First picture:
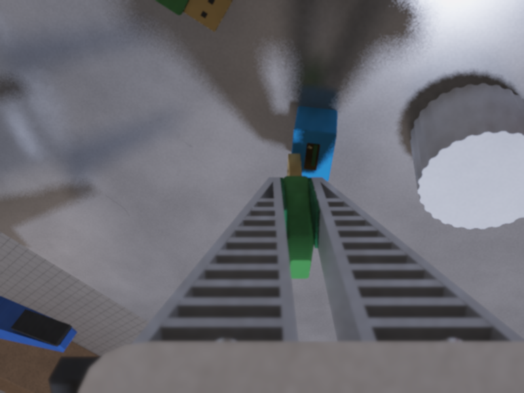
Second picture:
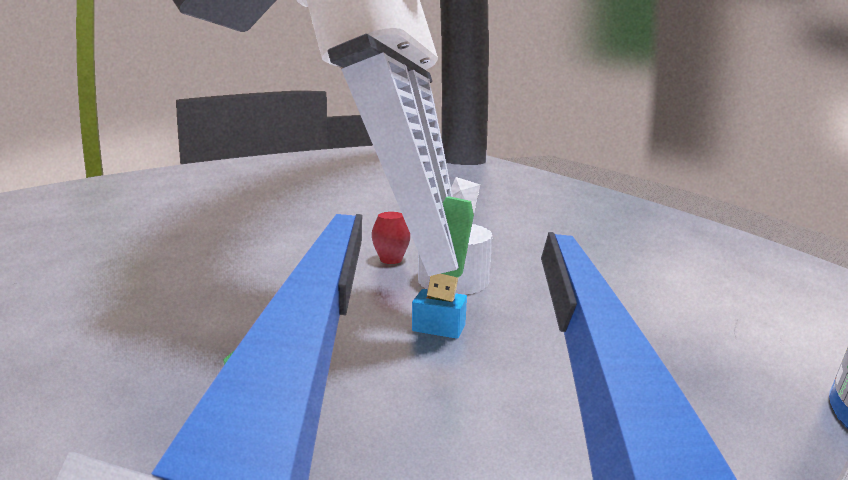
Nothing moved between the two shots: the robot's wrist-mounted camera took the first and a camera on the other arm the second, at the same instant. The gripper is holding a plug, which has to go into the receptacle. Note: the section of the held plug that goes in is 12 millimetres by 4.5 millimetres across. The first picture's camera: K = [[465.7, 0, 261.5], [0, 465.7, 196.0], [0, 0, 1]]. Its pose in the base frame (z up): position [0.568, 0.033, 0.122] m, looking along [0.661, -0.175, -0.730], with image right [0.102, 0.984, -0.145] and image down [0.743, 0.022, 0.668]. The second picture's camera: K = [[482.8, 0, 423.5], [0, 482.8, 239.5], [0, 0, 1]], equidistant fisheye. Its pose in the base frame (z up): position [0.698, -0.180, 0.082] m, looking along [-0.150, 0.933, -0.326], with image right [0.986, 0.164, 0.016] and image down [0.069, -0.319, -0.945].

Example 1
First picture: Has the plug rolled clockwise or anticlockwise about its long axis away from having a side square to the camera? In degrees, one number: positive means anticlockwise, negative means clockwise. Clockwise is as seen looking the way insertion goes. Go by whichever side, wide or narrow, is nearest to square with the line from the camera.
-5

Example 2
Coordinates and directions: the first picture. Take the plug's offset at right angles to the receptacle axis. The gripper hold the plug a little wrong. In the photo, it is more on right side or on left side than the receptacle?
Left side

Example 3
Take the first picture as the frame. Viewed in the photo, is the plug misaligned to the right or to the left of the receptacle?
Left

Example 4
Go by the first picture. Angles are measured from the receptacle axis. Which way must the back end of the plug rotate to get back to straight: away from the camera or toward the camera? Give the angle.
Toward the camera, 6°

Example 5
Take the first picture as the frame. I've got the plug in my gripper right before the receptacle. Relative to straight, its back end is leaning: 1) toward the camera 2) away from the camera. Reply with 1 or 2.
2

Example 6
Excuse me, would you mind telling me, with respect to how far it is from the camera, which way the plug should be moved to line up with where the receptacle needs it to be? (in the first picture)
Nearer the camera

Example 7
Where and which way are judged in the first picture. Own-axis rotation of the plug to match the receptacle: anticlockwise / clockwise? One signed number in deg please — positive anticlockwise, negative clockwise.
-2
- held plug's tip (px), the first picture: [293, 165]
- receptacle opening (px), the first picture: [311, 156]
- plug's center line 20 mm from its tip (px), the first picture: [296, 206]
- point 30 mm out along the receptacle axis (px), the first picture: [305, 213]
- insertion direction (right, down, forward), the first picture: [0.14, -0.67, 0.73]
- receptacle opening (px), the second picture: [440, 298]
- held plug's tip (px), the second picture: [440, 297]
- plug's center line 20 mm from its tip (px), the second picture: [448, 254]
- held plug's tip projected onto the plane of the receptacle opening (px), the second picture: [440, 304]
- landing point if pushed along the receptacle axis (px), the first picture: [294, 159]

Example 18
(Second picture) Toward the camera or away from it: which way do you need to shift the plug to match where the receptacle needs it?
Away

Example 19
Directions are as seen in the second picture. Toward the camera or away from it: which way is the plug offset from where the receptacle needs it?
Toward
